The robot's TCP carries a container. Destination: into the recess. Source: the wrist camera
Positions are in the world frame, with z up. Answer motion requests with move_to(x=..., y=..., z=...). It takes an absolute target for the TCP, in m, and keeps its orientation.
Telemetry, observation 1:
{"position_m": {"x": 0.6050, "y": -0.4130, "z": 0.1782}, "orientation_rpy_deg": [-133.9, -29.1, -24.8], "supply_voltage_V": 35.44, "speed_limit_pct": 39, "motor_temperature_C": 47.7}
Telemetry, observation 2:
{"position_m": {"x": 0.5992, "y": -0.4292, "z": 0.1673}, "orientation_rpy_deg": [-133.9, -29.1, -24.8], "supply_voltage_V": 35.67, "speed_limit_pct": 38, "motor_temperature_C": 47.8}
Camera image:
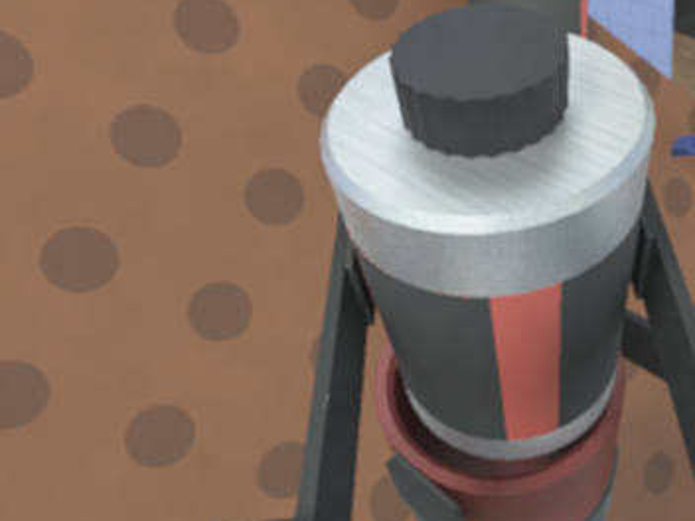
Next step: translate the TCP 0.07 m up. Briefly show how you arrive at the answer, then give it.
Now at {"x": 0.5992, "y": -0.4292, "z": 0.1673}
Move by {"x": 0.0000, "y": 0.0000, "z": 0.0700}
x: 0.5992 + 0.0000 = 0.5992
y: -0.4292 + 0.0000 = -0.4292
z: 0.1673 + 0.0700 = 0.2373
Final answer: move_to(x=0.5992, y=-0.4292, z=0.2373)
